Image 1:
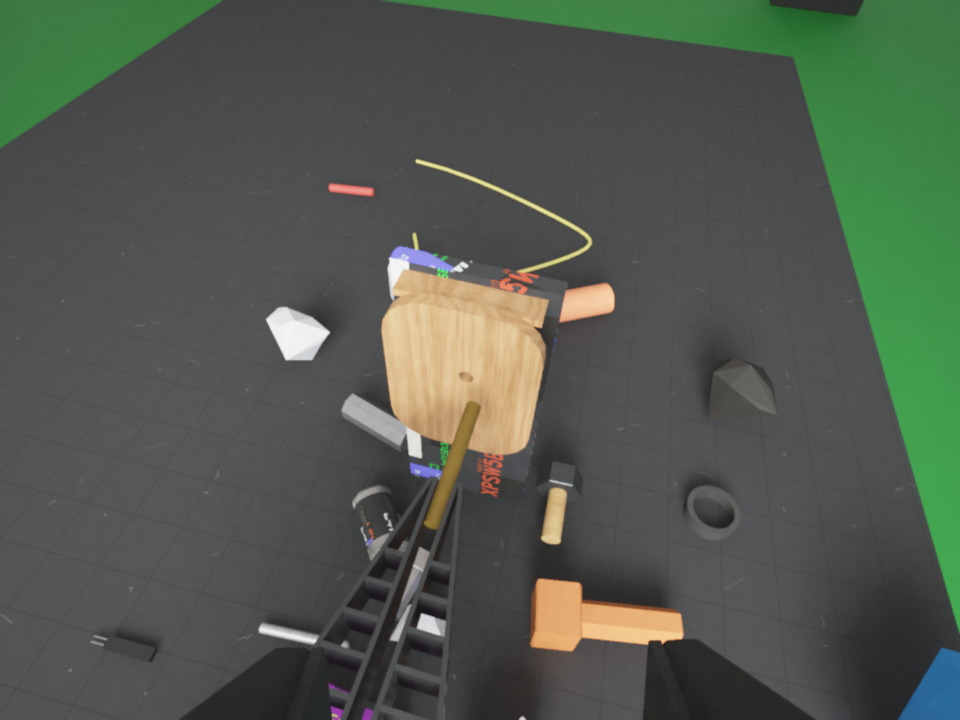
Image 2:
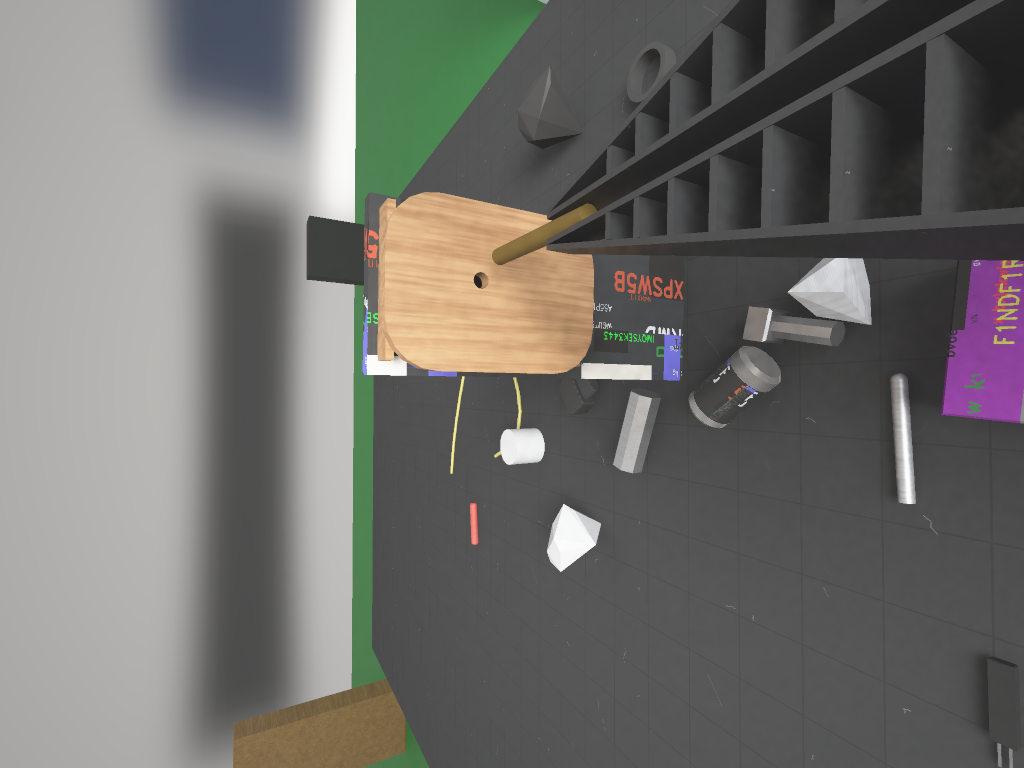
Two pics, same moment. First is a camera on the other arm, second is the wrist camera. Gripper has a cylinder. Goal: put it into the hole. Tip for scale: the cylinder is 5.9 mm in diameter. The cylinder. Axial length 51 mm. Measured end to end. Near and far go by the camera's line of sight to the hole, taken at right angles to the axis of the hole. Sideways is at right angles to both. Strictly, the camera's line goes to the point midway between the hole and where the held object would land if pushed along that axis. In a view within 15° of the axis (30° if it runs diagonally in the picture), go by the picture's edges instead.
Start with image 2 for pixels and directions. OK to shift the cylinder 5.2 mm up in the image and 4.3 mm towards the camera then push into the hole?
No. That move goes the wrong way. Move the cylinder 5.2 mm down in the image and 4.3 mm towards the camera. Then push it straight in.

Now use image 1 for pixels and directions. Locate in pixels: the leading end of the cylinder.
(473, 405)

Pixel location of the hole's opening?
(465, 377)

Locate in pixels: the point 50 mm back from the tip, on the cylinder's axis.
(433, 521)

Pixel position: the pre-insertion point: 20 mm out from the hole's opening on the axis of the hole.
(451, 416)

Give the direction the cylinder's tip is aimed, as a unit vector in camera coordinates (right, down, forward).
[0.26, -0.73, 0.63]

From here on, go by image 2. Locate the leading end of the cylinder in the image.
(499, 256)

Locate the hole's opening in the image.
(481, 280)

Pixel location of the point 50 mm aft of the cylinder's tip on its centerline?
(586, 216)

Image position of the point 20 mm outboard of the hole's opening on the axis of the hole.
(506, 270)

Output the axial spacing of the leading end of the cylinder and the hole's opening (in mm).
11.8 mm

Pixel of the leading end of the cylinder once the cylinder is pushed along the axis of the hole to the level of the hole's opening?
(485, 263)

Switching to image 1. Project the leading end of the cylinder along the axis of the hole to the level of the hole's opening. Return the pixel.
(481, 383)
